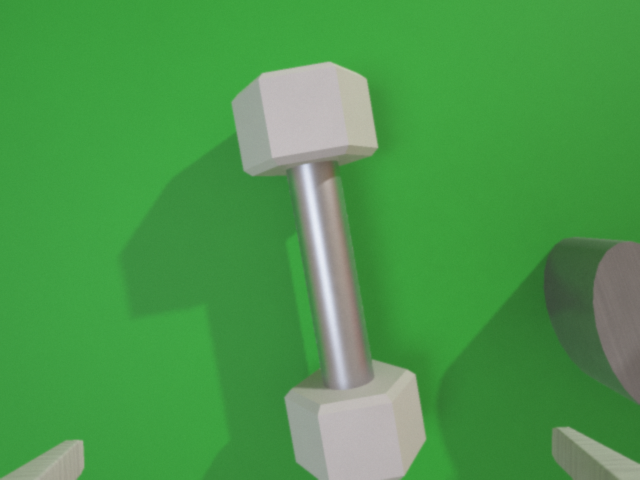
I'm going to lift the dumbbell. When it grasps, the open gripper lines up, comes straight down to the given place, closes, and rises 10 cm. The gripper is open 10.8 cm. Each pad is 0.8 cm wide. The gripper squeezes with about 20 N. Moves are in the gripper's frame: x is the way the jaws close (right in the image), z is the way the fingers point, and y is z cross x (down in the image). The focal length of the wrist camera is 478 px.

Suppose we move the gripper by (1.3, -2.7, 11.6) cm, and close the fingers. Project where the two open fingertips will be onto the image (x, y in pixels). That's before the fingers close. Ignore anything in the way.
(227, 273) and (457, 268)

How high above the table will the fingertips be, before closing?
2.1 cm

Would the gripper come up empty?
No
